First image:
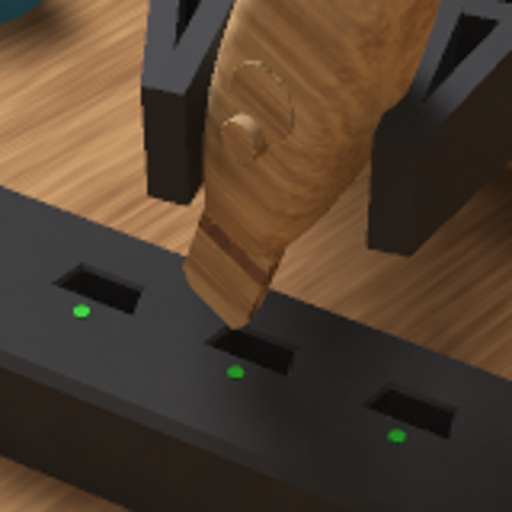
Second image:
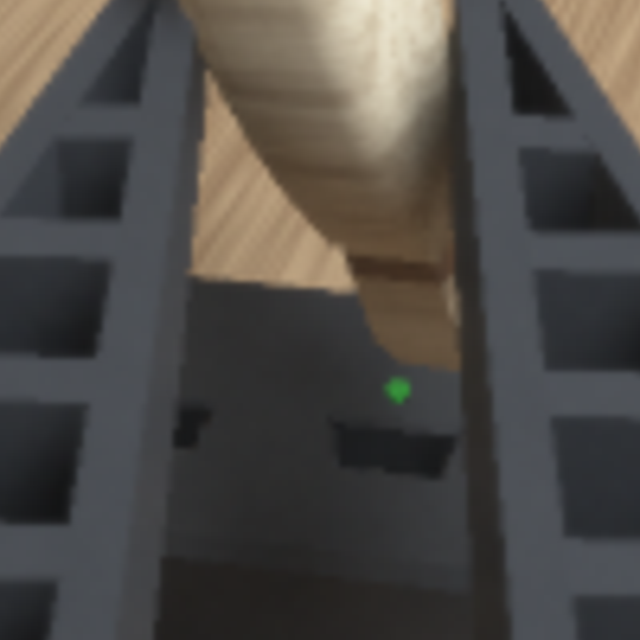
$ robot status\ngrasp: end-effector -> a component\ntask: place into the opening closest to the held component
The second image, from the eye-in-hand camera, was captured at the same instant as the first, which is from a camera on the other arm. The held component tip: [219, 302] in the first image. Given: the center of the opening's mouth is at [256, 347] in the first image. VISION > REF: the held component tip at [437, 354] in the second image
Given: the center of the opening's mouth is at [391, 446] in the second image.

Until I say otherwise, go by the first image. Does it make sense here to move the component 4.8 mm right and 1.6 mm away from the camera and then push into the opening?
No. Tilt the component's back end 12° left and 10° away from the camera, pivoting on its tip. Twist it 16° counterclockwise, as seen from its back end. Then make that move, and slide it straight in.
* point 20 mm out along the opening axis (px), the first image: [265, 218]
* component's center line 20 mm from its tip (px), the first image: [263, 194]
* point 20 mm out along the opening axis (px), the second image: [389, 286]
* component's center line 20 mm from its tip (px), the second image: [374, 175]
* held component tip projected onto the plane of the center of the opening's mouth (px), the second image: [437, 417]
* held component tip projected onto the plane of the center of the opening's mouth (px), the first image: [217, 353]
